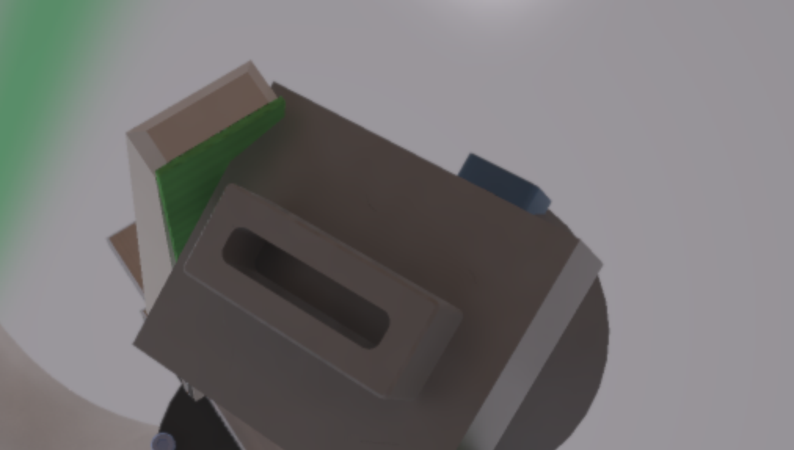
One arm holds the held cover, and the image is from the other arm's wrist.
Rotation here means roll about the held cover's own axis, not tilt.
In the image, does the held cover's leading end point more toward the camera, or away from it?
toward
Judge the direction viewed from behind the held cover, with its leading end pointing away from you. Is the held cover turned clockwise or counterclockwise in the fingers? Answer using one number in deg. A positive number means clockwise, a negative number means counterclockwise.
25
